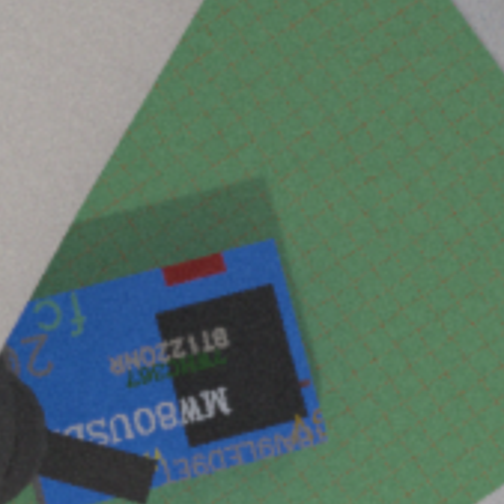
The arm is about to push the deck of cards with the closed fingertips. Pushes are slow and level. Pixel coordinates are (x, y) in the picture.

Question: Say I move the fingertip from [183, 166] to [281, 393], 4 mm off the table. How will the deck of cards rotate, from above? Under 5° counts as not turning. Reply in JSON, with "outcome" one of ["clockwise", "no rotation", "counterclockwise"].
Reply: {"outcome": "clockwise"}
